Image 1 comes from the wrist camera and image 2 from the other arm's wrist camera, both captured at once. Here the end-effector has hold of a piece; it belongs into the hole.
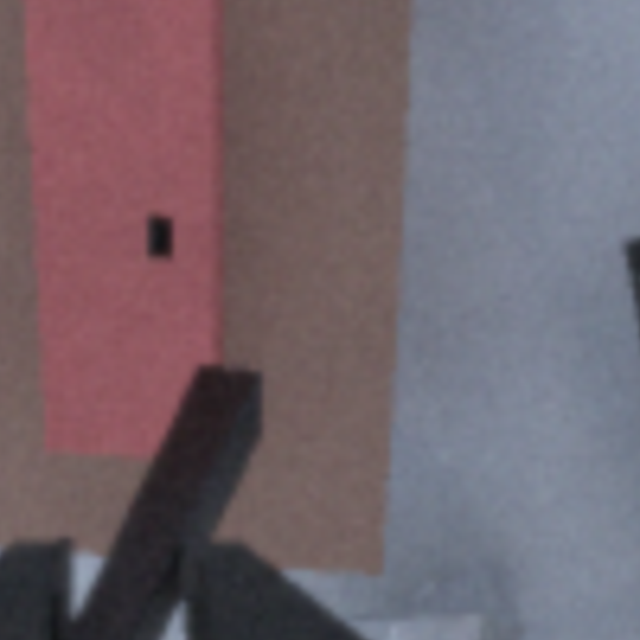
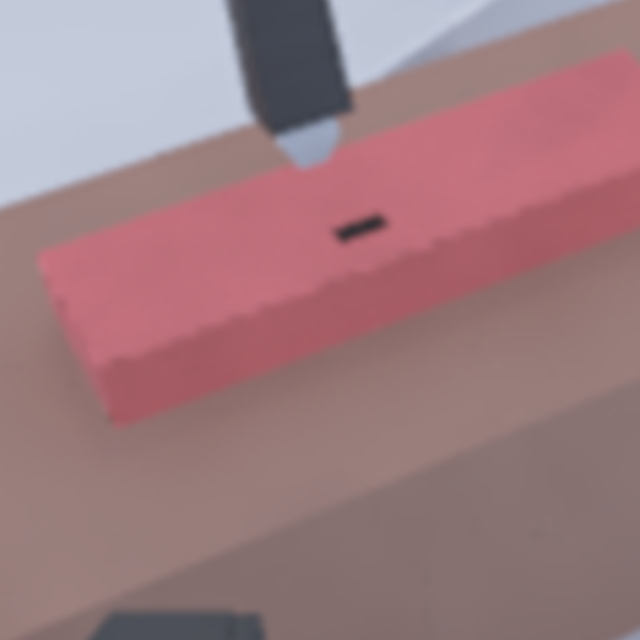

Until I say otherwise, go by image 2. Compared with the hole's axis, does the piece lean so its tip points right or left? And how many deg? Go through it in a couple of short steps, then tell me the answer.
Tip at (312, 161)
10 mm back along its center line: (295, 83)
If it were straight, that would be at (298, 89)
The difference has a component of 2.1 px left
At about 9.21 px/mm, that's 2.1 / 9.21 = 0.2 mm
Its tail end leans asin(0.2 / 10) = 1° that way, so its tip points right
Final answer: Right, 1°
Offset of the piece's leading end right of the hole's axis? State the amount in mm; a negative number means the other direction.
-4.1
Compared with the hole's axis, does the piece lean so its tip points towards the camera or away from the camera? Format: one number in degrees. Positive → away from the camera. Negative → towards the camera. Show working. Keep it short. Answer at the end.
If it were straight, the piece would be seen about 54° from end-on
It's seen about 61° from end-on
Its tail end leans 61 - 54 = 7° away from the camera, so its tip points towards the camera
Final answer: -7
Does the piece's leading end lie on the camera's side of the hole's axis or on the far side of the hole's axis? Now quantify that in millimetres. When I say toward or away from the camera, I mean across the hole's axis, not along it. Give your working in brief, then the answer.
Image 2: tip at (312, 161), hole at (360, 228)
Image 1: tip at (241, 376), hole at (160, 238)
Let g be the gap along the axis, d the offset away from image 2's camera, and s the offset to the right in image 2
s ≈ -4.1 mm
In image 2 it looks 8.3 mm out along the axis: 0.79 g + 0.61 d + 0.01 s = 8.3
In image 1 it looks 15.7 mm across the axis (right is positive): -1.0 d - 0.03 s = 15.7
Solving: g = 22.6 mm, d = -15.6 mm
Final answer: Camera's side, 15.6 mm
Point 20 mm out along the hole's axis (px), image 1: (137, 304)
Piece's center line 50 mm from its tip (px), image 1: (132, 601)
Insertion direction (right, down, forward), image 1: [0.16, -0.44, 0.88]
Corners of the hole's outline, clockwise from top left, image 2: (330, 230), (380, 212), (390, 226), (341, 244)
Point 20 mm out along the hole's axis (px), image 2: (337, 98)
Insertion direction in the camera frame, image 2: [0.03, 0.76, 0.65]
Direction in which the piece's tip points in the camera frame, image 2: [0.08, 0.83, 0.56]
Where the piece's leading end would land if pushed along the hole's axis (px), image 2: (342, 312)
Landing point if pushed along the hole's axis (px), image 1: (258, 296)
